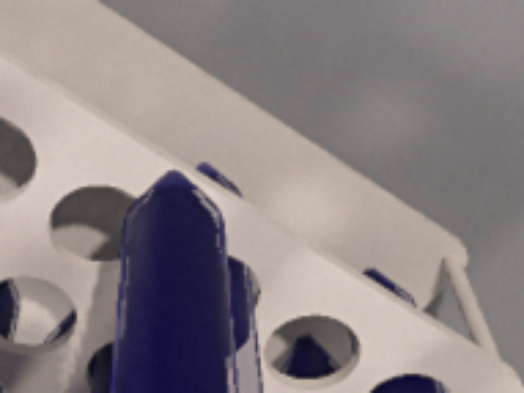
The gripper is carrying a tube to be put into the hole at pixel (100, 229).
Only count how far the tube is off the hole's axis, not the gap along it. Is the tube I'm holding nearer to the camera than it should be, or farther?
It's nearer than it should be.

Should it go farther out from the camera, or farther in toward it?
Farther out from the camera, 17.6 mm.

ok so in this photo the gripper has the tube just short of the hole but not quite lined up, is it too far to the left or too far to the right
too far to the right
